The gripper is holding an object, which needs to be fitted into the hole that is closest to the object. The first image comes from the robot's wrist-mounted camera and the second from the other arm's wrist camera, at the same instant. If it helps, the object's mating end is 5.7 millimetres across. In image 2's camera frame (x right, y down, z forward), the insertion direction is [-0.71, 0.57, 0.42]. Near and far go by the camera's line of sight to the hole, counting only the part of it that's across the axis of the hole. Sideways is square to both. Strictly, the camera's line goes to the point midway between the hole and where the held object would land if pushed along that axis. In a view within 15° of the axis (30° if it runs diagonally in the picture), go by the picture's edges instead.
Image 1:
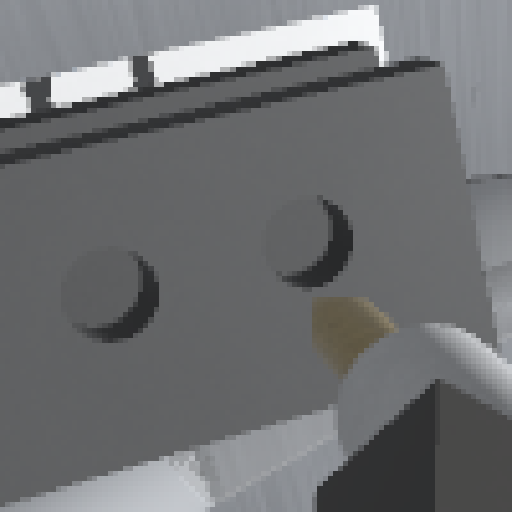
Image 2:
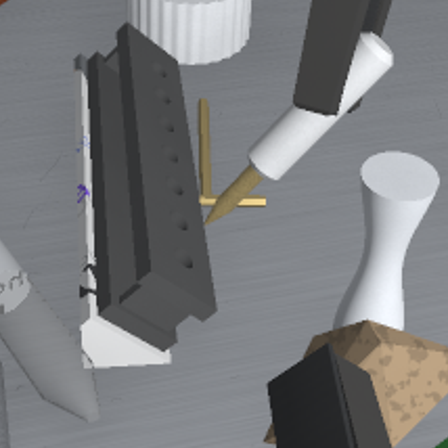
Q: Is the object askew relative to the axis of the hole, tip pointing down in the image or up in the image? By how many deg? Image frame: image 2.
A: 6° down
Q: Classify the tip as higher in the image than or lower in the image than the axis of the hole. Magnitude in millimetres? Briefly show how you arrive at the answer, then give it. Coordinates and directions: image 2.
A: Tip at (205, 224), hole at (183, 257)
Gap along the axis ≈ 11.7 mm
Pushed straight in, it lands at (178, 246)
Its miss has a component of 12.1 px up in the image
Scale that way ≈ 3.32 px/mm
Offset = 12.1 / 3.32 = 3.6 mm
So: 3.6 mm higher
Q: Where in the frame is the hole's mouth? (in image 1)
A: (308, 242)
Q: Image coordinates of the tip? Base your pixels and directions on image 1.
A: (317, 301)
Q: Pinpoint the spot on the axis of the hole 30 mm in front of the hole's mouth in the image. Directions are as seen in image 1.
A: (438, 312)
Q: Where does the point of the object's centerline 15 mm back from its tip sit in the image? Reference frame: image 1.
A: (373, 358)
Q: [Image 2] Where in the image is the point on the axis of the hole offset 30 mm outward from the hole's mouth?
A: (255, 198)
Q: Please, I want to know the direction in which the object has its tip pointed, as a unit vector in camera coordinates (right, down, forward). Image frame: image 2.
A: [-0.64, 0.64, 0.42]
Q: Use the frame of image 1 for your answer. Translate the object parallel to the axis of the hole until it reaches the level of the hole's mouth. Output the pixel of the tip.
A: (273, 275)
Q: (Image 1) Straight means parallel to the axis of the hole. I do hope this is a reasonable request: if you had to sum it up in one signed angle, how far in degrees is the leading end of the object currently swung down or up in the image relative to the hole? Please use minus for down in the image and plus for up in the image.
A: +6°
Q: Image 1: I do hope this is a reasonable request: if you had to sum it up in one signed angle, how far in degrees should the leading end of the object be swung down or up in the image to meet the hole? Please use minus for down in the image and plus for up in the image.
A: -6°
